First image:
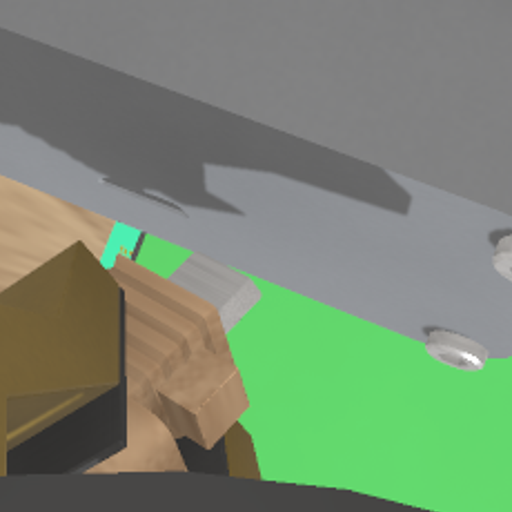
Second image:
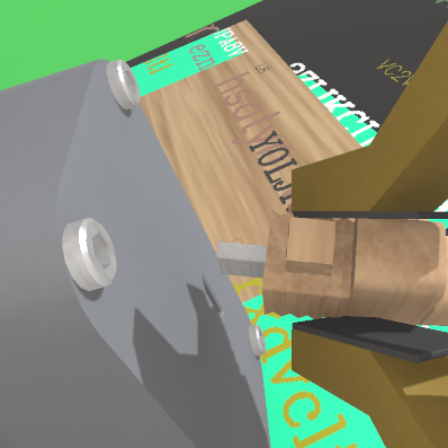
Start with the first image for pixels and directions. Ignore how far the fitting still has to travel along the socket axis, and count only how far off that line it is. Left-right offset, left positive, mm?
-11.4 mm

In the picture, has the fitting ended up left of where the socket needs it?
No

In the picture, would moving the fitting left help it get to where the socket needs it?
Yes

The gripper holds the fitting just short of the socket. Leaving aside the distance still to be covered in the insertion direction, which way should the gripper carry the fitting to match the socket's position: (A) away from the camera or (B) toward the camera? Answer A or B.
A

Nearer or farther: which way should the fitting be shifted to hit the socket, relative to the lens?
Farther

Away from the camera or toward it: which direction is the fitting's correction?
Away from the camera.

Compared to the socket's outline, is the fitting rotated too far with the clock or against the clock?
against

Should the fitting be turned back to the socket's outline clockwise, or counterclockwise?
clockwise

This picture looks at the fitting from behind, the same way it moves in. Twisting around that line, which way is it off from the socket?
Counterclockwise.

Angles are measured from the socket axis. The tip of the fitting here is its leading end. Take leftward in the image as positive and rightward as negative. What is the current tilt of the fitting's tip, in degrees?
-19°

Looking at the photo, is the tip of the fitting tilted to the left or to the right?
To the right.

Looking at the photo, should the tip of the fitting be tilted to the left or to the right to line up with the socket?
To the left.

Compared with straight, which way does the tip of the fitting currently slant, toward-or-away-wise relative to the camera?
Away from the camera

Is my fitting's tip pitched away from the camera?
Yes.

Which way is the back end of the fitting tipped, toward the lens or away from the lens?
Toward the lens
